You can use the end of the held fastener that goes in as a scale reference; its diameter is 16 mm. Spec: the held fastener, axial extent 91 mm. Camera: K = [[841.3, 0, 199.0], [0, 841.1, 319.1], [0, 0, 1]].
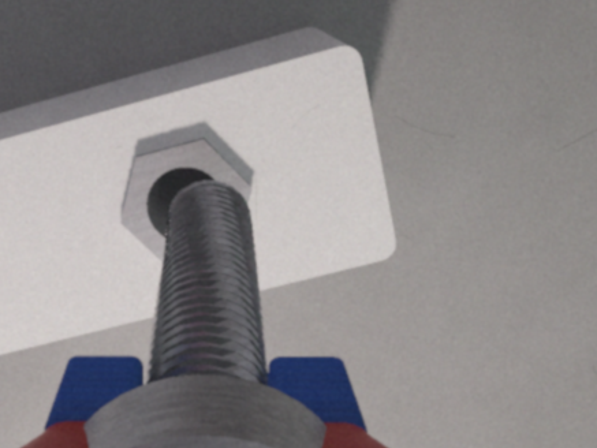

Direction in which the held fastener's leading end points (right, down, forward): [0.02, -0.47, 0.88]
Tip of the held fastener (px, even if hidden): (209, 218)

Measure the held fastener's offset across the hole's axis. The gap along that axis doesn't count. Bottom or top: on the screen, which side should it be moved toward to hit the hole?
bottom

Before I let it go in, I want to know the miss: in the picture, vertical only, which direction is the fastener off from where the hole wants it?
Up
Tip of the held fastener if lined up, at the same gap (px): (183, 234)
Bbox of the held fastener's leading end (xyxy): [171, 181, 248, 253]
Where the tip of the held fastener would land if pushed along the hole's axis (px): (209, 191)
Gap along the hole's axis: 21.0 mm
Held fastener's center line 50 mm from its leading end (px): (207, 354)
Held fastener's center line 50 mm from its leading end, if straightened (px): (210, 321)

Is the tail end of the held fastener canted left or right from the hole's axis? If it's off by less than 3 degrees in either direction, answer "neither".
neither

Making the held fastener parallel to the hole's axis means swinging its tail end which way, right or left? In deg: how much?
0 degrees
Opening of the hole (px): (185, 206)
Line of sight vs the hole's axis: 15 degrees

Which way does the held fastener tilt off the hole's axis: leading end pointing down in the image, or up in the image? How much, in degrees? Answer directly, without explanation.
Up, 6 degrees

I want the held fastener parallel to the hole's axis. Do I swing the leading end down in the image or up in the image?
Down
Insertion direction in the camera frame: [0.01, -0.38, 0.92]
